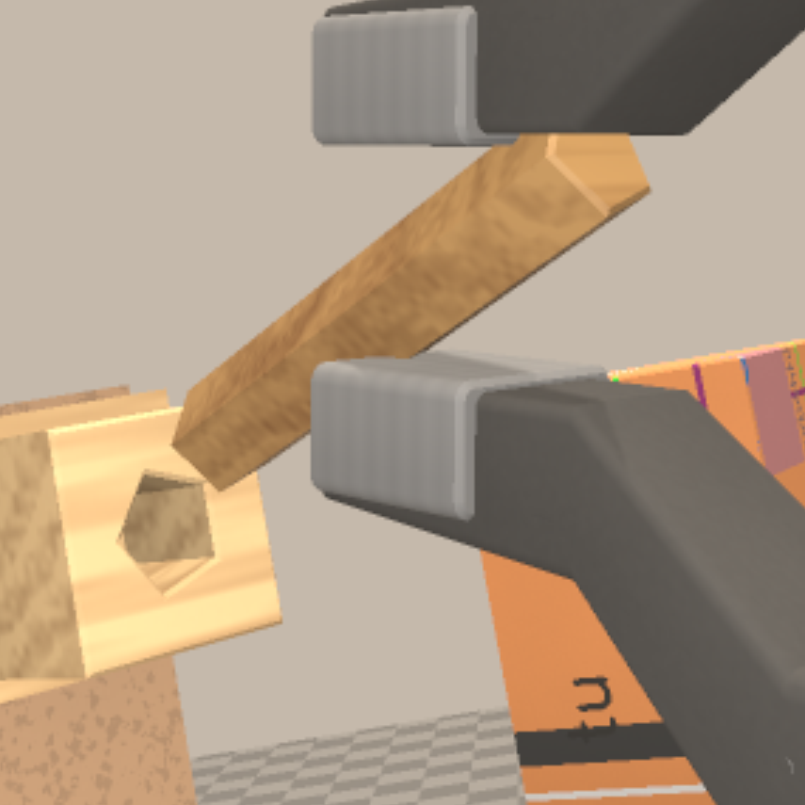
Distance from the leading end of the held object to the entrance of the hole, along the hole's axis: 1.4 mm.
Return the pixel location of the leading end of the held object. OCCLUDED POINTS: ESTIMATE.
[215, 440]
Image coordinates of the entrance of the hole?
[172, 530]
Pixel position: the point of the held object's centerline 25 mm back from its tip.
[382, 315]
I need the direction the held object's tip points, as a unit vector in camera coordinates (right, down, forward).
[-0.55, 0.49, 0.68]
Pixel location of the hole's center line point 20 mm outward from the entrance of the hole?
[325, 513]
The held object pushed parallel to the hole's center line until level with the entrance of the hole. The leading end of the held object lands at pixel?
[206, 442]
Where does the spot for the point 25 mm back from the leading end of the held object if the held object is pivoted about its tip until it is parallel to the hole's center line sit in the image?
[413, 409]
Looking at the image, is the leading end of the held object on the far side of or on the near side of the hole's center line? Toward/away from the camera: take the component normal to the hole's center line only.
far side
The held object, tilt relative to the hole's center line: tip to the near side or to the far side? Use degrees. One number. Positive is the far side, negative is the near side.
2.0
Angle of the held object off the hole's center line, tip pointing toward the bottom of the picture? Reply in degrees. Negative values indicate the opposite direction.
16.9
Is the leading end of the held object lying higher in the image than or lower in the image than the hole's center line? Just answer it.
higher
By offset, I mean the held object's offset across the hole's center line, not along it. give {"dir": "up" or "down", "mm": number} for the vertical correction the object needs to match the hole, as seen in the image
{"dir": "down", "mm": 6.9}
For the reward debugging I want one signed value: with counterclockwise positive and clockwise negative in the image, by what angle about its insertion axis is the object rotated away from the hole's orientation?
-2.8°
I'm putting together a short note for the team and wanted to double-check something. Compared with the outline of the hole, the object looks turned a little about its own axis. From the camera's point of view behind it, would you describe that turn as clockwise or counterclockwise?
Clockwise
